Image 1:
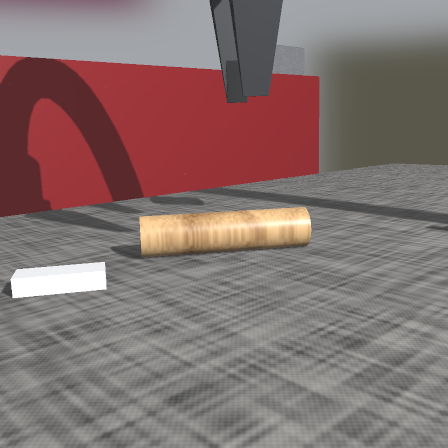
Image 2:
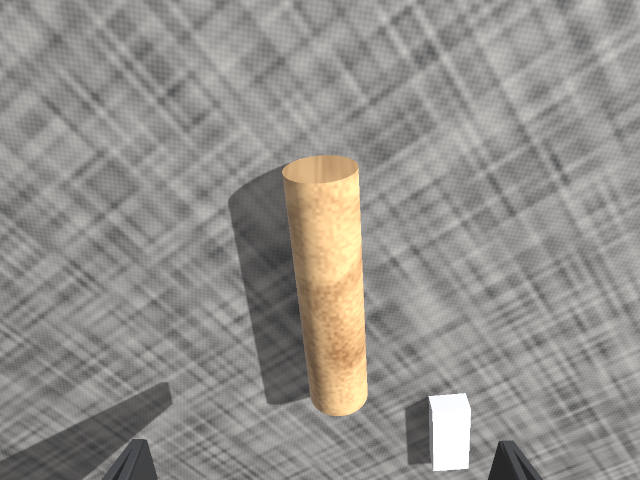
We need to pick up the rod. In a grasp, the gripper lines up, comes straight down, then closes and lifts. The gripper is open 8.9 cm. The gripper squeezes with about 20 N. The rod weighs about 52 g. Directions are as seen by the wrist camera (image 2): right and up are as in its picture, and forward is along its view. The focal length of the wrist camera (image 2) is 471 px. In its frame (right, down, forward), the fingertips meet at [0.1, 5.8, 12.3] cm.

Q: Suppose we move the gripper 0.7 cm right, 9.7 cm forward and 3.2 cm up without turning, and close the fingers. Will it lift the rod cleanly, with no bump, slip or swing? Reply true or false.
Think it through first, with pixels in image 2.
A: Open fingertips: [240, 295] and [431, 295]
Their height above the table: 1.1 cm
Way in: clear.
The fingers overlap it by 1.9 cm from their tips.
Width at the pads: 3.0 cm
Once gripped, the pads press on it head-on.
Weight: about 52 g
Center of mass: [330, 296], 0.3 cm horizontally from the middle of where it's gripped
The pads can hold that.
Answer: true
